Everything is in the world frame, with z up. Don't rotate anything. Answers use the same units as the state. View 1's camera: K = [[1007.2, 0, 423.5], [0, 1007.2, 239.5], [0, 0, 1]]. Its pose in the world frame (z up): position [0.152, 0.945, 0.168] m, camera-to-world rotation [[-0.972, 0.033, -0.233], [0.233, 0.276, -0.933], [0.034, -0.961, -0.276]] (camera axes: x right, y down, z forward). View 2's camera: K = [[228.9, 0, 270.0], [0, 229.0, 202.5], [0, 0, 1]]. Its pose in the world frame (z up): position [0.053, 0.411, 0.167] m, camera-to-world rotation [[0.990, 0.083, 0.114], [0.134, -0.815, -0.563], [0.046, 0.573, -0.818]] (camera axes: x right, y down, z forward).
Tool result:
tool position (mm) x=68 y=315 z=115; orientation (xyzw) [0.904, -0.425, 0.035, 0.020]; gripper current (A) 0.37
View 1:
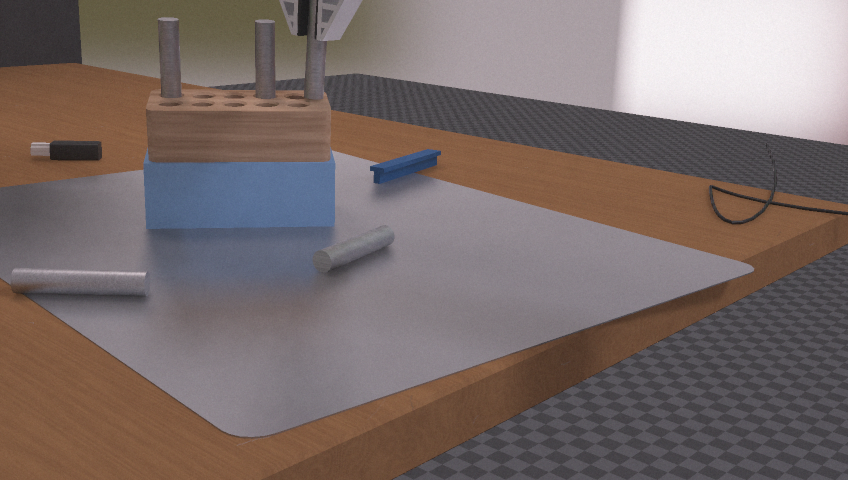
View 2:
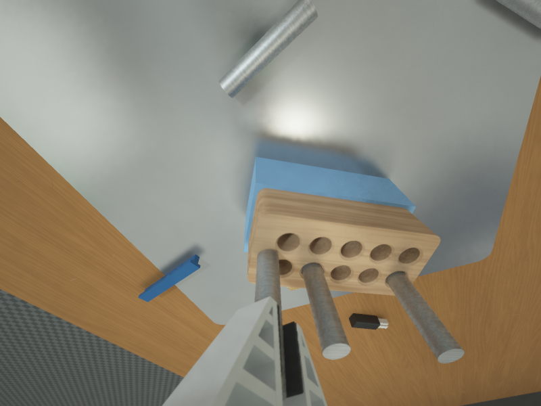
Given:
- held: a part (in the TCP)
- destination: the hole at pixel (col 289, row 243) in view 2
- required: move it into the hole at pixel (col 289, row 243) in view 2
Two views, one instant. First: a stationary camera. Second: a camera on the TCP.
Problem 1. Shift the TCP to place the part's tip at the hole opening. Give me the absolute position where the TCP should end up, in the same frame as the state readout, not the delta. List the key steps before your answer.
Now at x=68 y=315 z=115
Move by x=11 y=9 z=-3
x: 68 + 11 = 79
y: 315 + 9 = 324
z: 115 - 3 = 112
Answer: x=79 y=324 z=112
